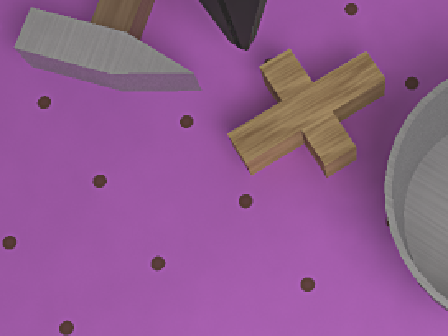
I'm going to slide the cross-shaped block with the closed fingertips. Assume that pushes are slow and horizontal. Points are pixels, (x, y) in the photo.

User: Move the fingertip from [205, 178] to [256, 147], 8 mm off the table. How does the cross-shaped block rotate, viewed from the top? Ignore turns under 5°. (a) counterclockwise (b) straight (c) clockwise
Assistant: b
